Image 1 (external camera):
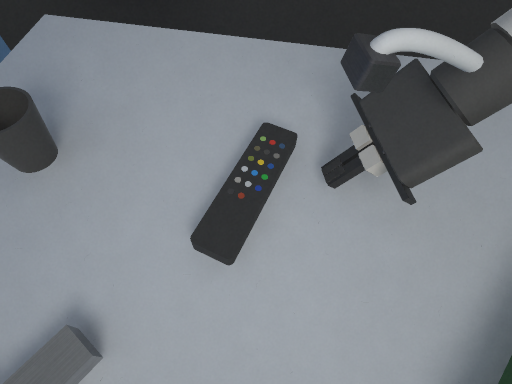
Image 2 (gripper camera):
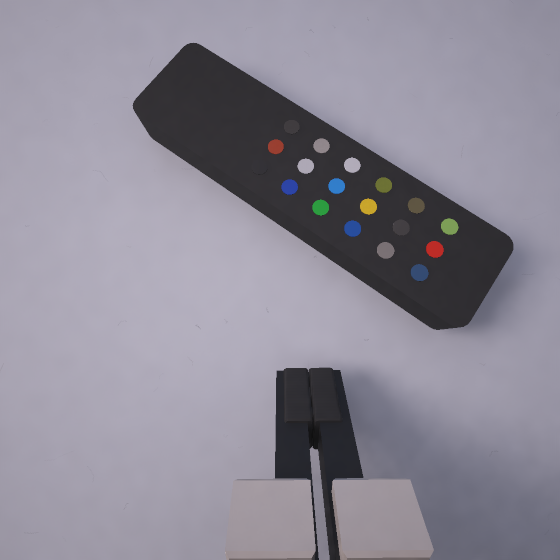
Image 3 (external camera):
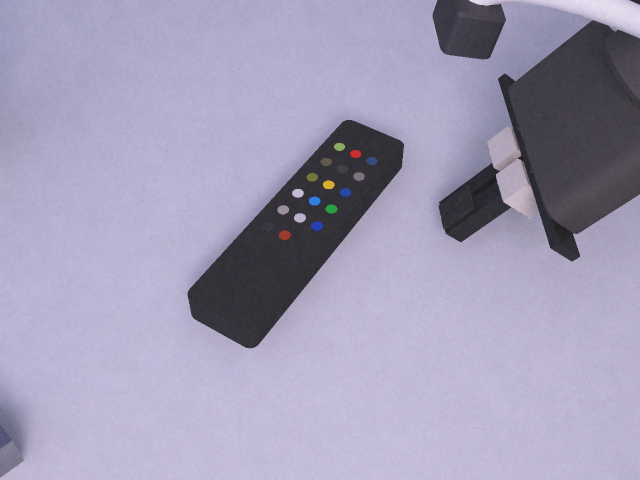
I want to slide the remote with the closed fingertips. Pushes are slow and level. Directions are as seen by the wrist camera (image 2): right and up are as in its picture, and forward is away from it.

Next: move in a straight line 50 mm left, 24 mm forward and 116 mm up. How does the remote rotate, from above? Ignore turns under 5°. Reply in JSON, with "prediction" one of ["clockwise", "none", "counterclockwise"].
{"prediction": "clockwise"}

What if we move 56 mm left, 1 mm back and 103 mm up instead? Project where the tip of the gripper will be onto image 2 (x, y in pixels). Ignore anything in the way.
[169, 126]
